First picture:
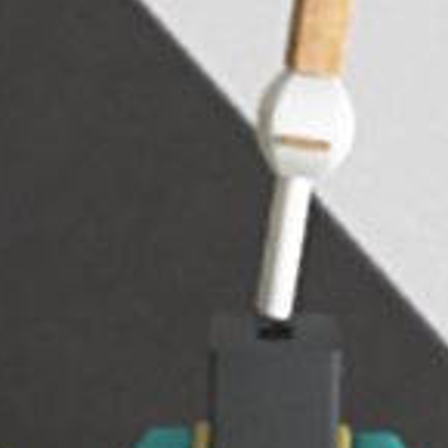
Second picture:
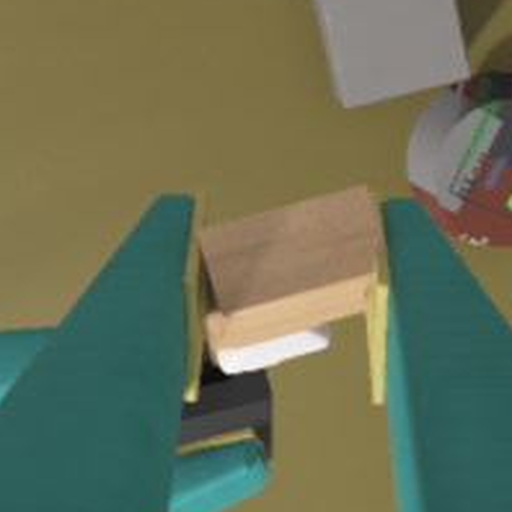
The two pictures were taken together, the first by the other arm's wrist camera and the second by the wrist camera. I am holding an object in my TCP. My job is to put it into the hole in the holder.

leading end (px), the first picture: [272, 310]
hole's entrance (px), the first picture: [274, 331]
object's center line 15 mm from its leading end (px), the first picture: [298, 149]
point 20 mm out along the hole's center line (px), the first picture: [279, 105]
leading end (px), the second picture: [260, 357]
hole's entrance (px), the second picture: [208, 372]
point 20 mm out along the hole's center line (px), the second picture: [202, 320]
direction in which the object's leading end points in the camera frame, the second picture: [-0.06, 0.33, 0.94]
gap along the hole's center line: 0 mm
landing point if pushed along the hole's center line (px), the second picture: [260, 358]
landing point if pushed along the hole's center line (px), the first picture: [272, 314]
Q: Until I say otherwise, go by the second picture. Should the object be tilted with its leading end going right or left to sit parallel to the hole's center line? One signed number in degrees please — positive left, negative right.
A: -4
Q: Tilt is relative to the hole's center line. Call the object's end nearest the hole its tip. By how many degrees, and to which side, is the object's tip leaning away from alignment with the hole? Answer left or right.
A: 4 degrees, left
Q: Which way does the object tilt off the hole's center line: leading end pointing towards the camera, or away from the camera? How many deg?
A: 7° away
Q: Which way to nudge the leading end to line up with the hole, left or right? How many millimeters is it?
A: 7 mm left
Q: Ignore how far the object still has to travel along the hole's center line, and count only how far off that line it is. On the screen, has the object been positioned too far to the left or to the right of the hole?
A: It has been positioned too far to the right.
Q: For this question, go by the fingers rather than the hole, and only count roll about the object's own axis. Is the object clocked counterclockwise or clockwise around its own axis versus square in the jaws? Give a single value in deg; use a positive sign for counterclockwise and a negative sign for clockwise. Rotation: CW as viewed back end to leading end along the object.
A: 18
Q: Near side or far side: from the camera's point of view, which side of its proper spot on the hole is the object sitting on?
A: Far side
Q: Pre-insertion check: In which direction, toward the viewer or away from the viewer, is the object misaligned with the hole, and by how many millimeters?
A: Away from the viewer, 1 mm
